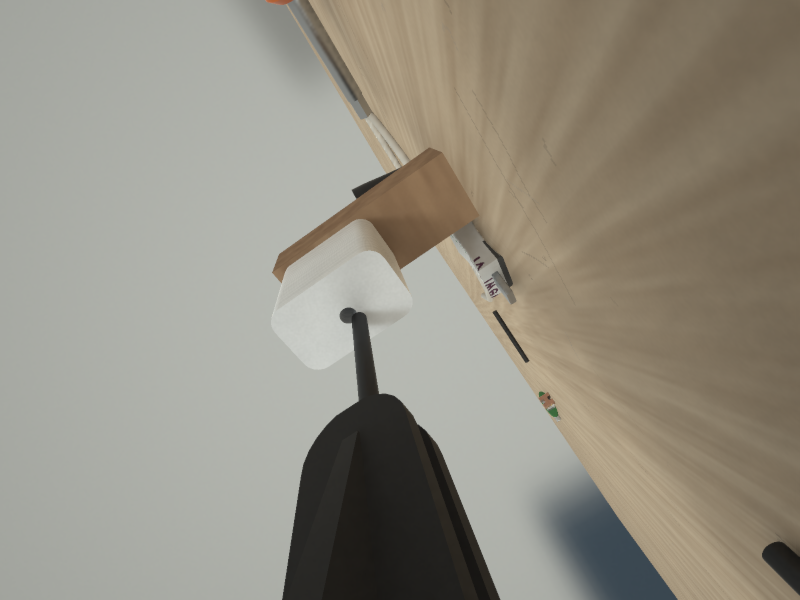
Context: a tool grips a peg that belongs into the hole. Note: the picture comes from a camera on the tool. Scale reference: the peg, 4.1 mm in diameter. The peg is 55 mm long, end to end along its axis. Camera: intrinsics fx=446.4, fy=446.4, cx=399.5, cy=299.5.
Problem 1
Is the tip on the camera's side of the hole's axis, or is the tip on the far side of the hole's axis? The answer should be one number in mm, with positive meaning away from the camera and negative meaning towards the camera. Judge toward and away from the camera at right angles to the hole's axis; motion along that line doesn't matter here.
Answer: 1.2
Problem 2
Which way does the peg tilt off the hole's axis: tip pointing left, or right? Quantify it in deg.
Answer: 0 deg
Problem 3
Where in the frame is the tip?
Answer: [359, 319]
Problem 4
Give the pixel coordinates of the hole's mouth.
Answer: [348, 315]
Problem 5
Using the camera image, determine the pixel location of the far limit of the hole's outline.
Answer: [349, 323]
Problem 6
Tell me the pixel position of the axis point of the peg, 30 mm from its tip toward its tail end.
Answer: [367, 381]
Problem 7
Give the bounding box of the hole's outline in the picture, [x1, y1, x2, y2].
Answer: [339, 307, 357, 323]
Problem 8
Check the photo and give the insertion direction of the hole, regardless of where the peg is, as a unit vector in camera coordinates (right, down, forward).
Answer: [-0.14, -0.39, 0.91]
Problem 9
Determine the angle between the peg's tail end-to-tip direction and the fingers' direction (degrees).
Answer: 0 deg
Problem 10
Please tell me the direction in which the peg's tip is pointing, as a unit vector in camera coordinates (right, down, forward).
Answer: [-0.14, -0.39, 0.91]
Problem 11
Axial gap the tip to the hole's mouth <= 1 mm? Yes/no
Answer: yes
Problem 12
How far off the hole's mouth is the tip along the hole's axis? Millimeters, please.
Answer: 0.2 mm
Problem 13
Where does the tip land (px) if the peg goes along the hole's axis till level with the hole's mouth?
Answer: [359, 318]
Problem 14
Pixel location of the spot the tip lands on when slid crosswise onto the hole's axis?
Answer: [348, 315]
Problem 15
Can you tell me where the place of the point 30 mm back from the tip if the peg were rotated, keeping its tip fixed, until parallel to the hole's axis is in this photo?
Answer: [366, 381]
